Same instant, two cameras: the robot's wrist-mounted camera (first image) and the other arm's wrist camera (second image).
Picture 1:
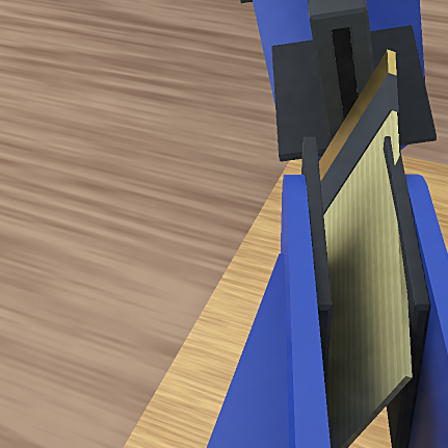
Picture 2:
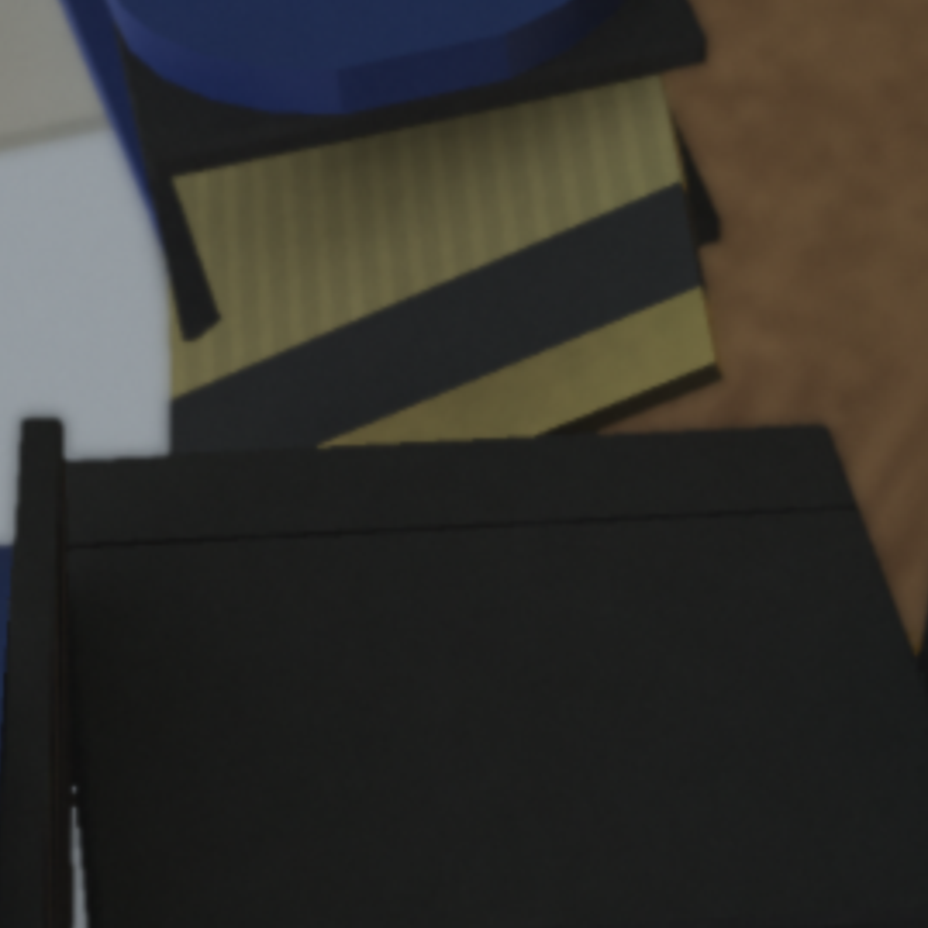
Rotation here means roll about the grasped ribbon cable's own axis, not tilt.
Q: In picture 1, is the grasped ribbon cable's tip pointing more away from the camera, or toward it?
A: away

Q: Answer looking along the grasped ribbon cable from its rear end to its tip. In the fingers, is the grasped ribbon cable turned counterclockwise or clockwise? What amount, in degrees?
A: 20.0° clockwise

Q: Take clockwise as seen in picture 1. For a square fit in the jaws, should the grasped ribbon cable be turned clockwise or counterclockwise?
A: counterclockwise

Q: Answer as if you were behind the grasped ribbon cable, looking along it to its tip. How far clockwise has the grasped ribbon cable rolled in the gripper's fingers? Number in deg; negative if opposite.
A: 20.0
